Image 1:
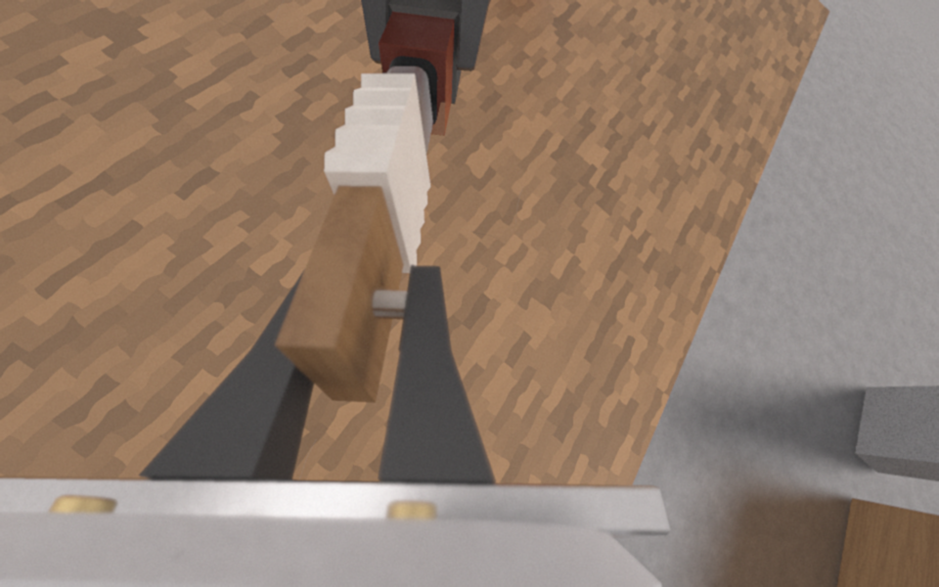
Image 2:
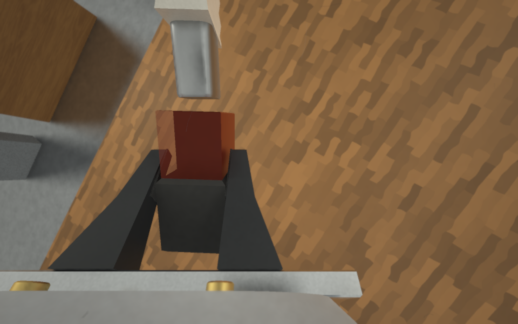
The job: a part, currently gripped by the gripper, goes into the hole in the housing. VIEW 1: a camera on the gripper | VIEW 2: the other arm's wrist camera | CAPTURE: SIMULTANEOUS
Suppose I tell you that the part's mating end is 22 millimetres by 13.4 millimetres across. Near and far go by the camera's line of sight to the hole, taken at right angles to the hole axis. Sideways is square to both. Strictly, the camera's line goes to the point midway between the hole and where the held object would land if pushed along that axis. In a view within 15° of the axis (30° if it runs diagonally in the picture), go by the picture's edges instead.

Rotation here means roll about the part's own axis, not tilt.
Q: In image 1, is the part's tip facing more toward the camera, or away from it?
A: Away
